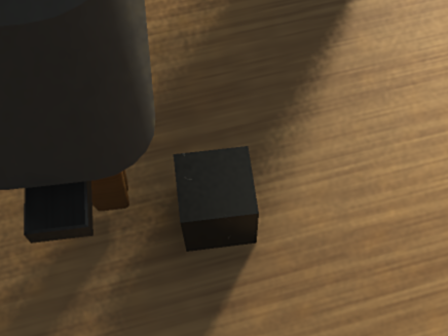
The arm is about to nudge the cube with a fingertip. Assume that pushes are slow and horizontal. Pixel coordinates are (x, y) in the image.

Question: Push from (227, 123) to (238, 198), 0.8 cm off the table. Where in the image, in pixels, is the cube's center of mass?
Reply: (216, 200)

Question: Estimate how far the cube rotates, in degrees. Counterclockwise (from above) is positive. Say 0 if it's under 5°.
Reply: -28
